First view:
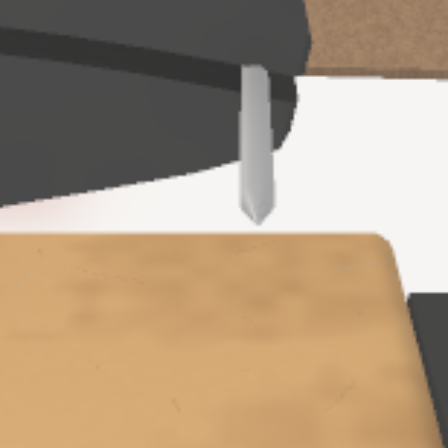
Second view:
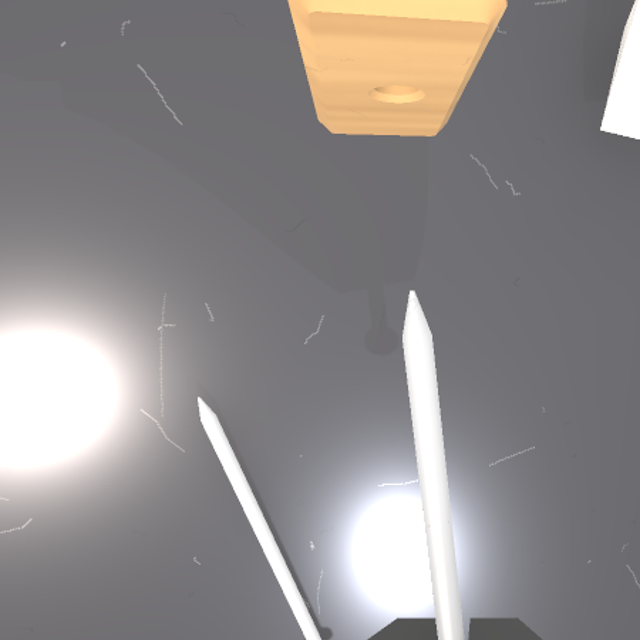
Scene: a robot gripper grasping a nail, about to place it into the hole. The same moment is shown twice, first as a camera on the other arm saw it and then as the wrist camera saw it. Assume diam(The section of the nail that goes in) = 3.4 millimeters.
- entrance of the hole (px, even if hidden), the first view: (163, 321)
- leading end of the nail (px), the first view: (257, 223)
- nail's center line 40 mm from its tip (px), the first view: (255, 88)
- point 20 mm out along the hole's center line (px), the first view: (175, 202)
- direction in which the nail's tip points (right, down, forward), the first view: [-0.01, 0.16, -0.99]
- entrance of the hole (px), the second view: (397, 94)
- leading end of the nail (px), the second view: (412, 290)
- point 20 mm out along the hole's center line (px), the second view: (408, 312)
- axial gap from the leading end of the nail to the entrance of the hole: 18.0 mm
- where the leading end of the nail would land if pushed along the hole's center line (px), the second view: (402, 116)
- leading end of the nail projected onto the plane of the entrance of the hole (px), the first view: (262, 333)
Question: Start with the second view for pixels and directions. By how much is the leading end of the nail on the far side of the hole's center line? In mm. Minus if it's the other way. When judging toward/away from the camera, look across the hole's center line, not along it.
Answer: 7.6
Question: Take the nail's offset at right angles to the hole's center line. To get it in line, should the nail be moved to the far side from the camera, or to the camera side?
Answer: To the camera side, 7.6 mm.
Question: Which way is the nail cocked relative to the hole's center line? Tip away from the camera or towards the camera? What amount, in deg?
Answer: towards, 1 degree
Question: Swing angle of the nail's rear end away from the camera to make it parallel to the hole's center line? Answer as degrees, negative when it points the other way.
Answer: -1
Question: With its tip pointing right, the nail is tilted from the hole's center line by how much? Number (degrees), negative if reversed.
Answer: -3
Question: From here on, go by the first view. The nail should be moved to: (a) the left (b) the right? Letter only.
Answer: a
